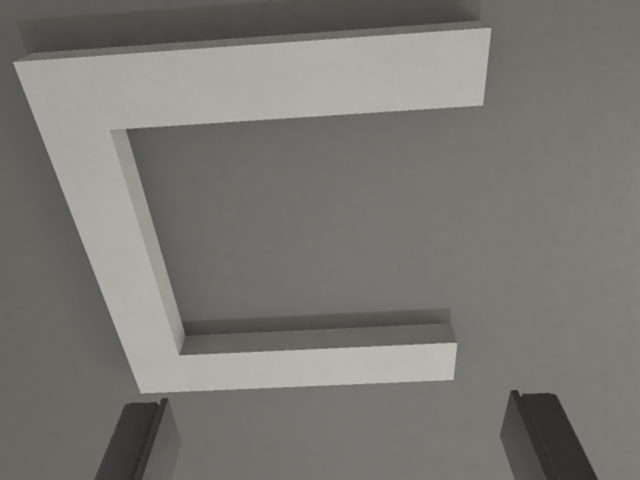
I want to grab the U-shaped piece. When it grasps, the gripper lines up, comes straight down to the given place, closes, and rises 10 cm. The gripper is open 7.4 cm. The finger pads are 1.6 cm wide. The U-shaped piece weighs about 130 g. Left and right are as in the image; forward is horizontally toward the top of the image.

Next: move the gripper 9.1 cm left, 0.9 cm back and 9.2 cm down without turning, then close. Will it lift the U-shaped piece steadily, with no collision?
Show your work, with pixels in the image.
Open fingertips: (6, 237) and (193, 231)
Their height above the table: 1.8 cm
Way in: clear.
Between the pads: nothing. They close 0.5 cm short of it.
Answer: No

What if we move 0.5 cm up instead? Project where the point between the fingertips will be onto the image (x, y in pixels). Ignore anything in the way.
(339, 436)
